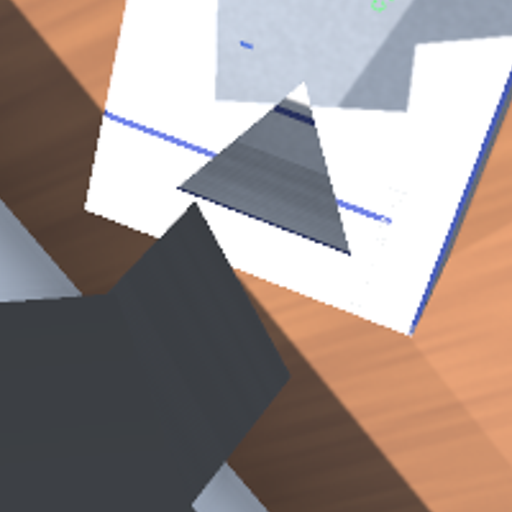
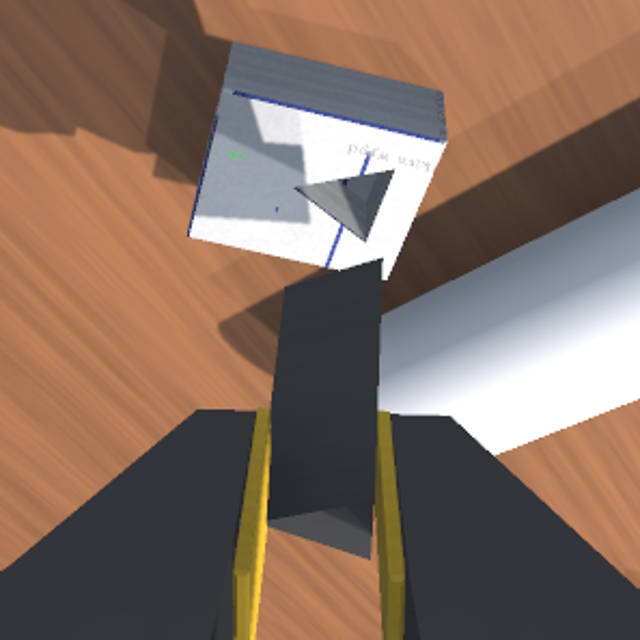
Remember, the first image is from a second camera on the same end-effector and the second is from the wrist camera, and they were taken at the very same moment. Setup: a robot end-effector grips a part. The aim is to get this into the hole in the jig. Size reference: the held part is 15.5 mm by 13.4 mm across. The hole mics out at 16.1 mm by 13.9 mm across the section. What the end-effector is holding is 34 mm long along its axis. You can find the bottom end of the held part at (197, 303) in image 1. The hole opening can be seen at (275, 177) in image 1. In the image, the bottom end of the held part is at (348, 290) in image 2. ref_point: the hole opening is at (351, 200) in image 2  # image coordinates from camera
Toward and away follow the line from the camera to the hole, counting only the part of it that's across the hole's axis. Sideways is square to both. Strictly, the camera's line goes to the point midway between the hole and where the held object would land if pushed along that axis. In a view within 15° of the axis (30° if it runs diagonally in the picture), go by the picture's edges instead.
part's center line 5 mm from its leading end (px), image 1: (167, 338)
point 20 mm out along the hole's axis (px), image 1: (192, 313)
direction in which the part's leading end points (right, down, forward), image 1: [0.51, -0.60, 0.62]
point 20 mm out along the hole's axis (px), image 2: (348, 297)
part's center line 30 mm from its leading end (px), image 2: (335, 497)
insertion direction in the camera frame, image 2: [0.07, -0.61, 0.79]
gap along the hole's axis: 18.6 mm
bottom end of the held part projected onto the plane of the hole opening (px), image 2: (351, 200)
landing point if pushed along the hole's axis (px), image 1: (275, 178)
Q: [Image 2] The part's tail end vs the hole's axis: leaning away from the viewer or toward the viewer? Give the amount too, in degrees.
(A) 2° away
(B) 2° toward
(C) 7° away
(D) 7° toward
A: C
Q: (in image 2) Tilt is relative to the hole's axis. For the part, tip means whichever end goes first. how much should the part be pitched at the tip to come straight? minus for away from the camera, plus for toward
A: -7°
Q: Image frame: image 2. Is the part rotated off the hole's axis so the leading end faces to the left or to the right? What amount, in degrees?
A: right, 2°
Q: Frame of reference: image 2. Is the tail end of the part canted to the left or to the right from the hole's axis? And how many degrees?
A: left, 2°
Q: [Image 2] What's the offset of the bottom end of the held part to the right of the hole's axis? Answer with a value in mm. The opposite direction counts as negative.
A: 0.1
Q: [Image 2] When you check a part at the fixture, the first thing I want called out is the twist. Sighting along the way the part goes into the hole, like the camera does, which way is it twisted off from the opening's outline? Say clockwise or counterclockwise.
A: counterclockwise
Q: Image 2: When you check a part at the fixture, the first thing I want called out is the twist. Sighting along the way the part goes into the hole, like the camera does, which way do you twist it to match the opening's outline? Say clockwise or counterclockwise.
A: clockwise
